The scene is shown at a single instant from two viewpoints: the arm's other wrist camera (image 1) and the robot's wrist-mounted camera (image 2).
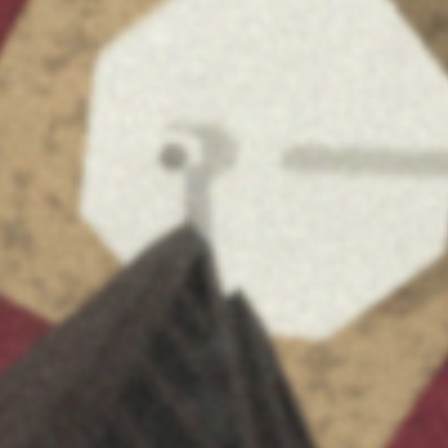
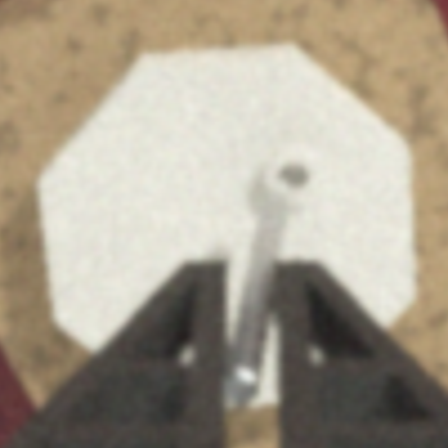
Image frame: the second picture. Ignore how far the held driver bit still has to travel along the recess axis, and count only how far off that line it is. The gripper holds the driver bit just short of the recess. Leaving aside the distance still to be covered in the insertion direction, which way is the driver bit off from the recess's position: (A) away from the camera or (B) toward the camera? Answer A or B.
A
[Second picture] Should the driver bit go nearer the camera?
Yes
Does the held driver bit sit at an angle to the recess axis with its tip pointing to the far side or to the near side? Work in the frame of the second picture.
far side
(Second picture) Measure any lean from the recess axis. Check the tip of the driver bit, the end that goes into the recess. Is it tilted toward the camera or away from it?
Away from it
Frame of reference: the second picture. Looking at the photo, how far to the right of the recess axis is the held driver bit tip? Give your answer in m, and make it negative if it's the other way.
-0.0023
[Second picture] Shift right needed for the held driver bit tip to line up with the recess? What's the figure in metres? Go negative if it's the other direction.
0.0023
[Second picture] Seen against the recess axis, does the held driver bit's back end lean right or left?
left
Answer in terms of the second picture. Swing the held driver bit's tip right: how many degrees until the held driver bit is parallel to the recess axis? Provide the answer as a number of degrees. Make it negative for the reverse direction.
-4
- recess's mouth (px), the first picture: (173, 157)
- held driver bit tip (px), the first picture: (196, 175)
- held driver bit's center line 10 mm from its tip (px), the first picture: (198, 210)
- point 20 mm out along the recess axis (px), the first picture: (169, 215)
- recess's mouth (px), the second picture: (293, 176)
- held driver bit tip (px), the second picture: (275, 202)
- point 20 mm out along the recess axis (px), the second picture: (299, 235)
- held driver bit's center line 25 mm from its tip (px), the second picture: (261, 279)
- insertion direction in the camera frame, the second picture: [0.02, -0.23, 0.97]
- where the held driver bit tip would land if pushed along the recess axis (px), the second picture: (275, 190)
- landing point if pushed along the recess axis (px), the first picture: (196, 164)
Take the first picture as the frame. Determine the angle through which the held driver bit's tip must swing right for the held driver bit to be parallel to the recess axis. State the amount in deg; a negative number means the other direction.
2
